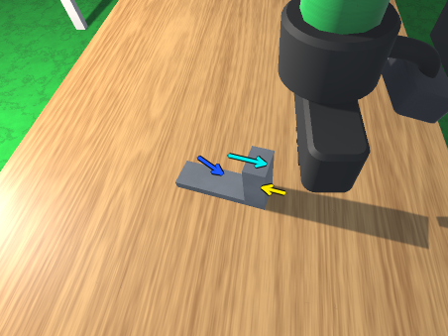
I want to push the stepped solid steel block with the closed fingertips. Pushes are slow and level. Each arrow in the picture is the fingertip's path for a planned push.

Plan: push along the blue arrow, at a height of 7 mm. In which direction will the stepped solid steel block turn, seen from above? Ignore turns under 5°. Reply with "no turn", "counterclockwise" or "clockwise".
counterclockwise
